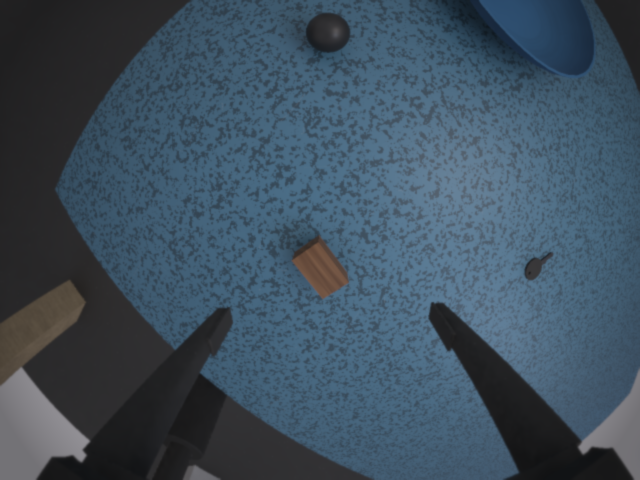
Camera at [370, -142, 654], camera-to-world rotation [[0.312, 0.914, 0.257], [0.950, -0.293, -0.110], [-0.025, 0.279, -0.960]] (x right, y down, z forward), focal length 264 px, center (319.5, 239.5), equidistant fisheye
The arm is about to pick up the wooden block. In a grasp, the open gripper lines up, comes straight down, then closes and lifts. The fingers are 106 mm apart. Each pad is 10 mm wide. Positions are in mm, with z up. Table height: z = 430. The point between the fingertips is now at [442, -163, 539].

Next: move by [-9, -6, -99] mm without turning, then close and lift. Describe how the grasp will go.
It slips out as the fingers close.
